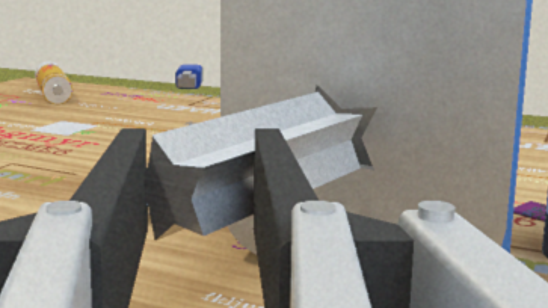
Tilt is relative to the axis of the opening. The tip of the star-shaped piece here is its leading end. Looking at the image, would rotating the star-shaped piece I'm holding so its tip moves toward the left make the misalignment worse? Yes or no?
No
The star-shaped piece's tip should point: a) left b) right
a
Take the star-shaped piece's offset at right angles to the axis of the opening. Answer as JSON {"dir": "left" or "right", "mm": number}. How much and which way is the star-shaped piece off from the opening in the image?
{"dir": "right", "mm": 1.1}
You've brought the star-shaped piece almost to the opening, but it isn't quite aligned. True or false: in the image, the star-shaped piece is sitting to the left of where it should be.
False
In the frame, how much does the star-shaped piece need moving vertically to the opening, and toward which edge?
2.3 mm, toward the bottom edge
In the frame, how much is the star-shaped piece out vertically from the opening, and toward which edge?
2.3 mm, toward the top edge
